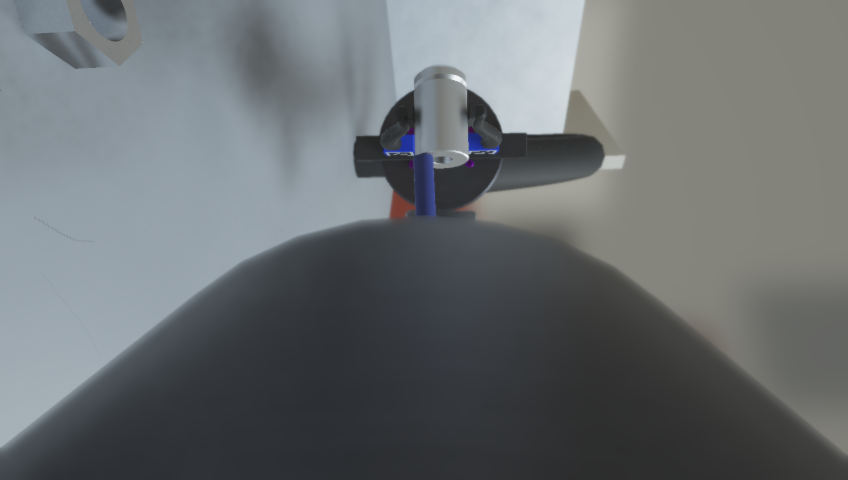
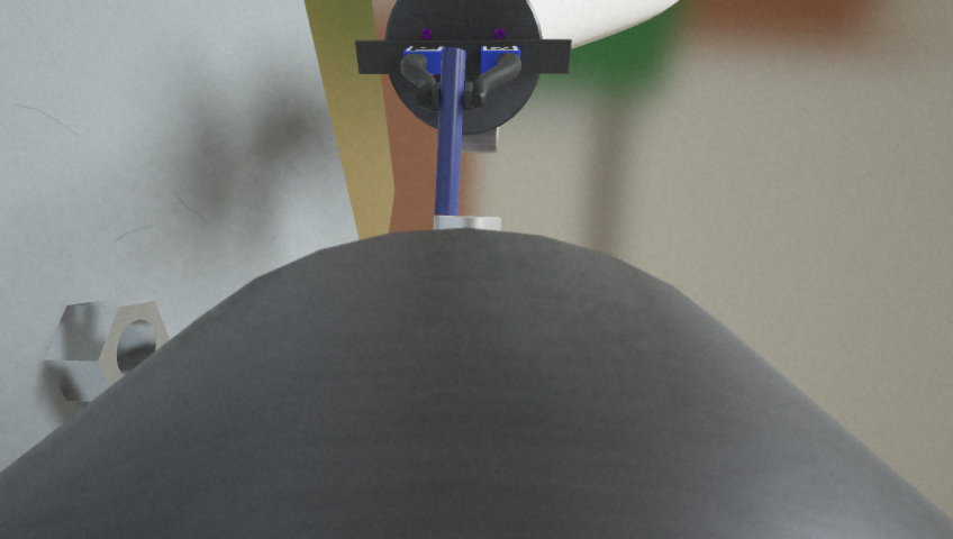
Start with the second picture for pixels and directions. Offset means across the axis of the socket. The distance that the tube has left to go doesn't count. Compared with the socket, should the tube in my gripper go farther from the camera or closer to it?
It should go closer to the camera.
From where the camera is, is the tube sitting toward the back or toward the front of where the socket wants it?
back
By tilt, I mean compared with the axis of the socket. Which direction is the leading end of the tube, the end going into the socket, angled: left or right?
left
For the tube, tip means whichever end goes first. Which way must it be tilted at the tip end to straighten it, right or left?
right
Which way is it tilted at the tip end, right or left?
left
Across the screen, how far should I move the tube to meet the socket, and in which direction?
6.6 mm to the right
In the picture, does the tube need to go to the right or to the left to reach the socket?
It needs to go to the right.
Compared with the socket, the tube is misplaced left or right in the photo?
Left
